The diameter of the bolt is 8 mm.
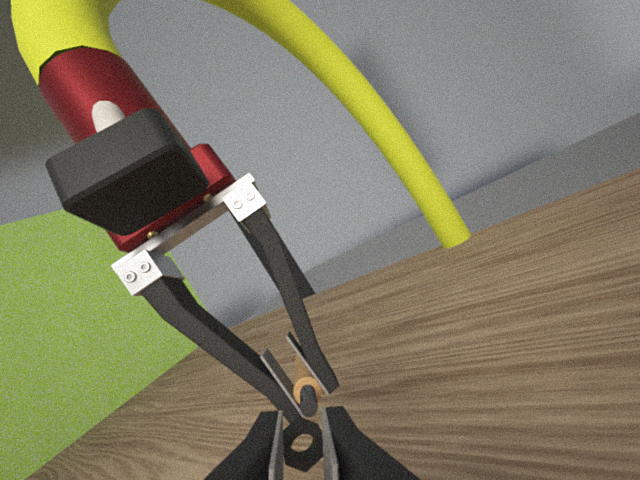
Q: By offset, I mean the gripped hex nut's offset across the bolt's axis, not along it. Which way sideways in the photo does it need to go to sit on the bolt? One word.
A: right
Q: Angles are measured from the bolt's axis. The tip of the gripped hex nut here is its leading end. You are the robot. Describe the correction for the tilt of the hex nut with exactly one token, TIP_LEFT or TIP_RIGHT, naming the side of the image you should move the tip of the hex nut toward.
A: TIP_RIGHT
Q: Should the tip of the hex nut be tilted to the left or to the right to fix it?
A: The tip should be tilted to the right.
